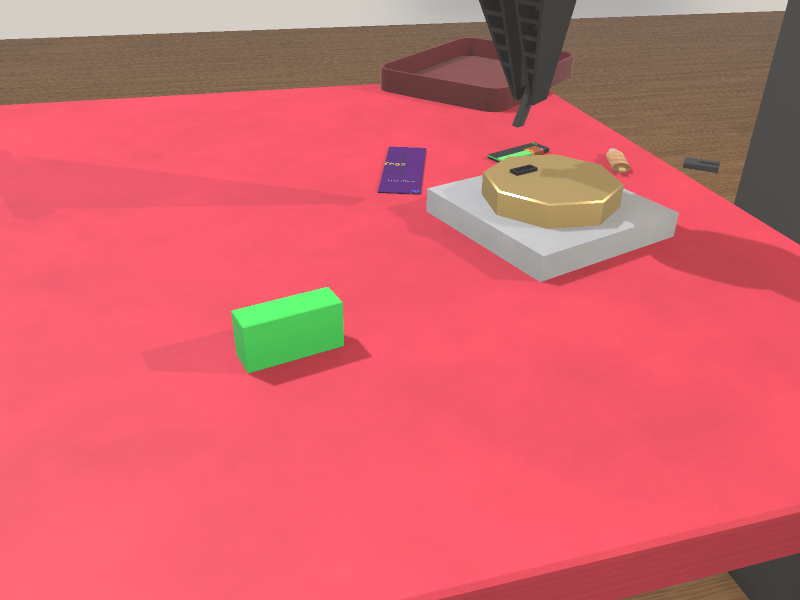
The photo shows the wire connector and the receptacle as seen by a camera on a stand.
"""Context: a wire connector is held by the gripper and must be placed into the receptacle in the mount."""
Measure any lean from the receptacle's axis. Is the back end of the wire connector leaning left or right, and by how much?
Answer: Right, 16°
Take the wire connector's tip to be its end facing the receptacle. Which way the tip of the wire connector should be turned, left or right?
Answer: It should be turned to the right.
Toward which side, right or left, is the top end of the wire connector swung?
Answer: right
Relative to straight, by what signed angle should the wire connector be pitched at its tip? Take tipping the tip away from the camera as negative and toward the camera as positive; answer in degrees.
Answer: -8°
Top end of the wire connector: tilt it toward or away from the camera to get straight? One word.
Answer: toward
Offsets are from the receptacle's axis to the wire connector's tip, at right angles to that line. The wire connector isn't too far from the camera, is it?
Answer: Yes, it is.
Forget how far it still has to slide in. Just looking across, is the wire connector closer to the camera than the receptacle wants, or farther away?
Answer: farther away
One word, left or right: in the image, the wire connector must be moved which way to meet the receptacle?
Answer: right
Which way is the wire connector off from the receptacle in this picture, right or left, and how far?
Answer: Left, 7 mm
